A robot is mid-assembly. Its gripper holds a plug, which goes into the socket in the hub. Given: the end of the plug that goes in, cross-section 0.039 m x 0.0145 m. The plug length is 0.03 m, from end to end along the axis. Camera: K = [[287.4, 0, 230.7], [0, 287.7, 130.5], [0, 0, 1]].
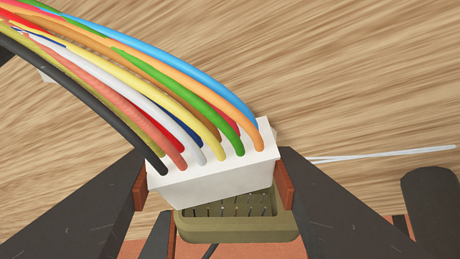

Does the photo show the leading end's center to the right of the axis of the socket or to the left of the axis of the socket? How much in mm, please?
4 mm left
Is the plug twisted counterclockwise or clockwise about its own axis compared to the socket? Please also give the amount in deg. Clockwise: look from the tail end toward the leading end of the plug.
12° counterclockwise
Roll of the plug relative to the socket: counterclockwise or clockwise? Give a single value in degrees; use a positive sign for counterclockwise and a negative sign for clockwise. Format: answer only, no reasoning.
12
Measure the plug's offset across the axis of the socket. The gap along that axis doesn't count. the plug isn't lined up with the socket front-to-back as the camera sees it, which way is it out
back, away from the camera
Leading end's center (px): x=220, y=181
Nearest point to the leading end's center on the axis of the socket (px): x=230, y=190
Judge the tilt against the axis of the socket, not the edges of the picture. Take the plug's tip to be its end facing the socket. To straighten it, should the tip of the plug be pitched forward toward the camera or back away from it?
The tip should be pitched forward toward the camera.
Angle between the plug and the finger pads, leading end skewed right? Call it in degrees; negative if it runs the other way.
7
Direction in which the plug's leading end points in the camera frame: [0.08, 0.47, 0.88]
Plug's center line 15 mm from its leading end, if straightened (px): x=221, y=163
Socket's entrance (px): x=229, y=199
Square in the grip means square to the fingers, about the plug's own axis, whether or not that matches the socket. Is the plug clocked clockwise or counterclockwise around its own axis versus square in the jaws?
Counterclockwise
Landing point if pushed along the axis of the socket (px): x=220, y=190
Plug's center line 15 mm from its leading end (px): x=216, y=168
